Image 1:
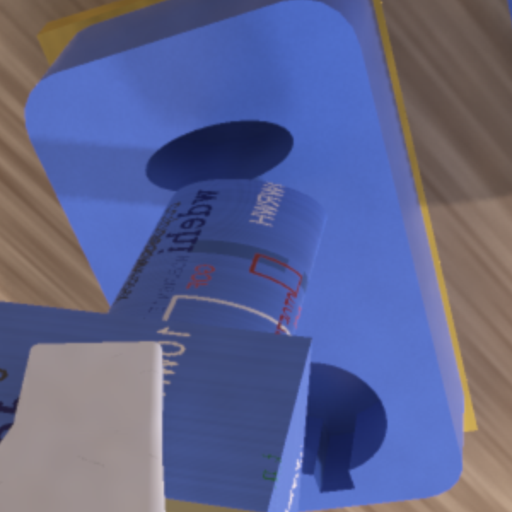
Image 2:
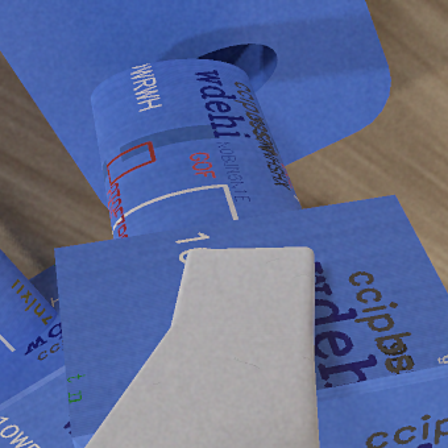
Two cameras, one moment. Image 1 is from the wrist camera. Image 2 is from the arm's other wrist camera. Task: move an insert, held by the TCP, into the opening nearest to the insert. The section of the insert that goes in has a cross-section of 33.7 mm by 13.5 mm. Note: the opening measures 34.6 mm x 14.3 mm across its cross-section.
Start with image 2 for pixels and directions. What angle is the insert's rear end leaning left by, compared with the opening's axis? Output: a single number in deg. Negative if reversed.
-1

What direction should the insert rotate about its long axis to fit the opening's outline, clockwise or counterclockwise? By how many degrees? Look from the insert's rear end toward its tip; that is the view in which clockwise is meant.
counterclockwise, 19 deg

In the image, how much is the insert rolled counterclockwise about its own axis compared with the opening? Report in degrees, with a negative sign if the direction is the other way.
-19

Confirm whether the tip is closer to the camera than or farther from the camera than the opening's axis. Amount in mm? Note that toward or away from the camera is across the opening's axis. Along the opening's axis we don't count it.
closer, 7 mm

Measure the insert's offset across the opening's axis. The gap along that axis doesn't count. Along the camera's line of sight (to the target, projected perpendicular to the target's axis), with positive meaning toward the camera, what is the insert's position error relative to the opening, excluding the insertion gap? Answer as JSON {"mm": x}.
{"mm": 7}

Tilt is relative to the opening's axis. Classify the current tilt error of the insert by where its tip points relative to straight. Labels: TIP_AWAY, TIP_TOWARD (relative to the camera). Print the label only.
TIP_TOWARD

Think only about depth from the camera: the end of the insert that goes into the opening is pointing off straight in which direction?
Toward the camera
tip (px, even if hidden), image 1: (248, 207)
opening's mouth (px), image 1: (217, 157)
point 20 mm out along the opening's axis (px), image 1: (199, 202)
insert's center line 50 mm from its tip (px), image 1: (196, 331)
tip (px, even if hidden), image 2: (170, 87)
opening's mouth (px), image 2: (207, 87)
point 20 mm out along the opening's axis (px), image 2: (220, 126)
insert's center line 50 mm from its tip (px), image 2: (208, 220)
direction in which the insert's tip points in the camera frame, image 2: [-0.27, -0.69, 0.67]
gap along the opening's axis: 10 mm
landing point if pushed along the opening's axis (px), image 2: (165, 68)
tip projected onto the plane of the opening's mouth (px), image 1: (256, 184)
